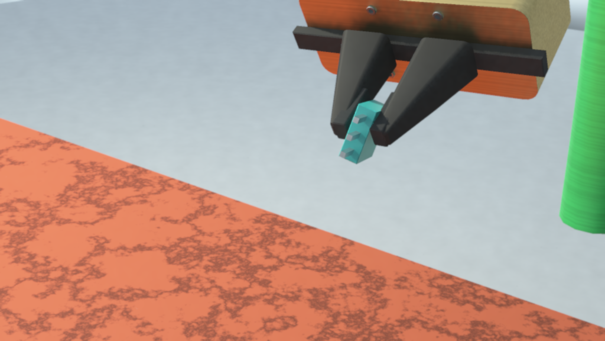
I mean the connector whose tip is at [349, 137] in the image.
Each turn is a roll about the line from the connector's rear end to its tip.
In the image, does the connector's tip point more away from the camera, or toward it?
Toward

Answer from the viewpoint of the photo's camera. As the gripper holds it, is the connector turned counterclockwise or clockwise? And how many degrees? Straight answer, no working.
Clockwise, 16°

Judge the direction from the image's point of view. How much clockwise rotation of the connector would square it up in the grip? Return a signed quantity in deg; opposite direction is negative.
-16

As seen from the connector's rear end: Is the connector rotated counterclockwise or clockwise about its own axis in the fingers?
Counterclockwise

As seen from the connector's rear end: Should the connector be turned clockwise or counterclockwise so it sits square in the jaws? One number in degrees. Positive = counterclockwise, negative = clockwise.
-16
